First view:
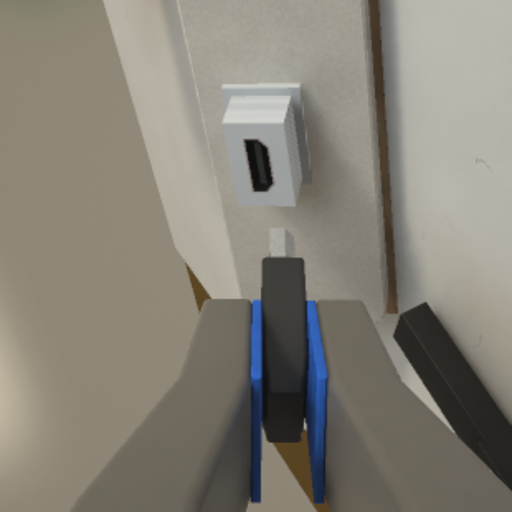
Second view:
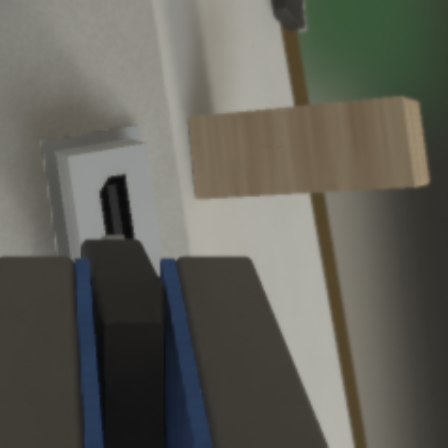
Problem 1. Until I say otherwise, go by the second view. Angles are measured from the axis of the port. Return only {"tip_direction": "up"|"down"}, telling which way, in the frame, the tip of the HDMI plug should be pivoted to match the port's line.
{"tip_direction": "down"}
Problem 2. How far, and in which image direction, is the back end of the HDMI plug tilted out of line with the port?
10° to the left
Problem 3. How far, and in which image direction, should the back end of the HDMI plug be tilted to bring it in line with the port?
10° to the right
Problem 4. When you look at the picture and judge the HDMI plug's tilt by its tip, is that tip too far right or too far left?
The tip is too far right.
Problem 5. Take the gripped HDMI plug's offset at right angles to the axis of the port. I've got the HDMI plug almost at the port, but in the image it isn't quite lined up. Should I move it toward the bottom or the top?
top
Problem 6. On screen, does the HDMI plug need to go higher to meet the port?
Yes
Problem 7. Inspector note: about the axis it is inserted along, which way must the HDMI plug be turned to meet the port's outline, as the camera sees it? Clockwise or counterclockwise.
counterclockwise
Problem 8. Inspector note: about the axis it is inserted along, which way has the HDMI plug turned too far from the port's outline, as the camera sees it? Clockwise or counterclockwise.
clockwise
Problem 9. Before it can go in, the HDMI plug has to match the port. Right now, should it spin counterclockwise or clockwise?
counterclockwise
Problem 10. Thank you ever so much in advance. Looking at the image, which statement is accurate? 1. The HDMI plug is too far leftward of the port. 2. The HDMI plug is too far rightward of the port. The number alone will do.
1
